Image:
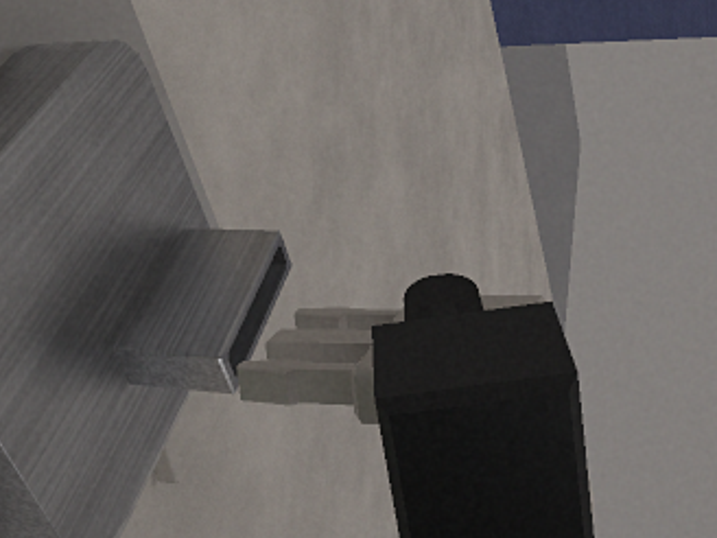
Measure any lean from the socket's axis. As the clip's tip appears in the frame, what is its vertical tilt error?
Tip tilted down

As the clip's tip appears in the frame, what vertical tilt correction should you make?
Tip tilted up

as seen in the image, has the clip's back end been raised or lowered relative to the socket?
it's been raised.

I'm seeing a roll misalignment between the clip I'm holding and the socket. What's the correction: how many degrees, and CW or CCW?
27° CCW

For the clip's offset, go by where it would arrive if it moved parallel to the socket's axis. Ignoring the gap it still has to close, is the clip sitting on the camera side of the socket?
Yes

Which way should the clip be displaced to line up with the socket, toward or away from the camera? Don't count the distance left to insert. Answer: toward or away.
away

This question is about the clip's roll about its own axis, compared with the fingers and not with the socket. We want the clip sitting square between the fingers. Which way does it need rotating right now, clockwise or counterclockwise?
It needs rotating counterclockwise, by 14°.

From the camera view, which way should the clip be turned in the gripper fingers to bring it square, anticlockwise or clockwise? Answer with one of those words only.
anticlockwise

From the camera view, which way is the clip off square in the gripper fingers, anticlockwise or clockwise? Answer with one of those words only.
clockwise

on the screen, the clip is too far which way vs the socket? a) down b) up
a
